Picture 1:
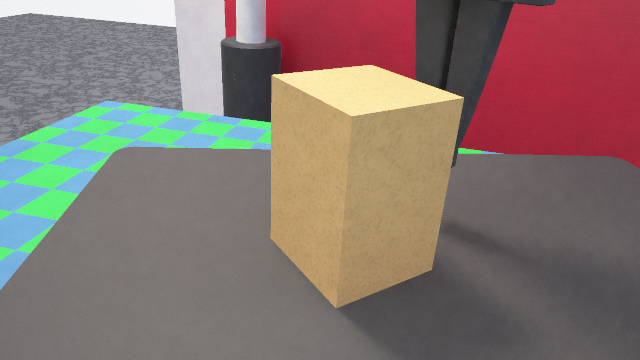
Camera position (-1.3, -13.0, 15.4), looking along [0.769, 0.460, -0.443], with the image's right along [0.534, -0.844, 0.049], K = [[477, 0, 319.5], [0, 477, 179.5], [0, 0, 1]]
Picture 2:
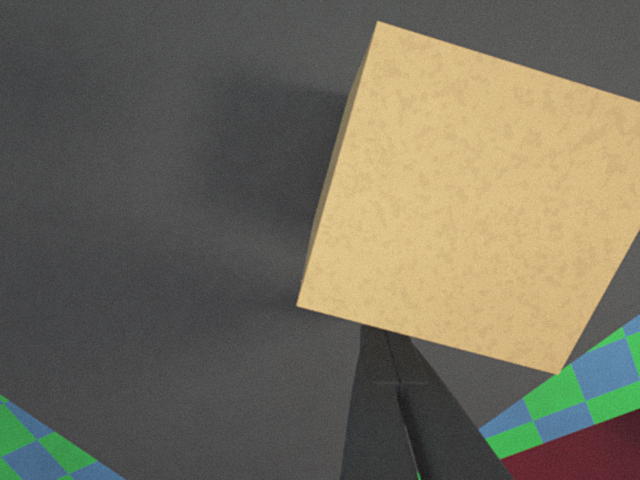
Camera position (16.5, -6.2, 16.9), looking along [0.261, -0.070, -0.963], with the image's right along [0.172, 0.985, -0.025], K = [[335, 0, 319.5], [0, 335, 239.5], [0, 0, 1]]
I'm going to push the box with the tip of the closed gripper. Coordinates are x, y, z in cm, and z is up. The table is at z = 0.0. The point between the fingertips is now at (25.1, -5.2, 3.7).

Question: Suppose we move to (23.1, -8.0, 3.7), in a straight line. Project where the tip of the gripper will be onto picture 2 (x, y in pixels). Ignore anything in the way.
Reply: (312, 310)

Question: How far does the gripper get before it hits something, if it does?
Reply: All the way

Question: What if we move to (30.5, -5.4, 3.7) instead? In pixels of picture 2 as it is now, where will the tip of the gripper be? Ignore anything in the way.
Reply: (391, 438)

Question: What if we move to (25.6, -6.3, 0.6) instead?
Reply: (354, 320)

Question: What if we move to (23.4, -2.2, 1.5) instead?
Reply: (432, 276)

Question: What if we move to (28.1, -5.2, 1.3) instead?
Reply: (382, 365)

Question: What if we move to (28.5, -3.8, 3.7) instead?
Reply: (421, 401)
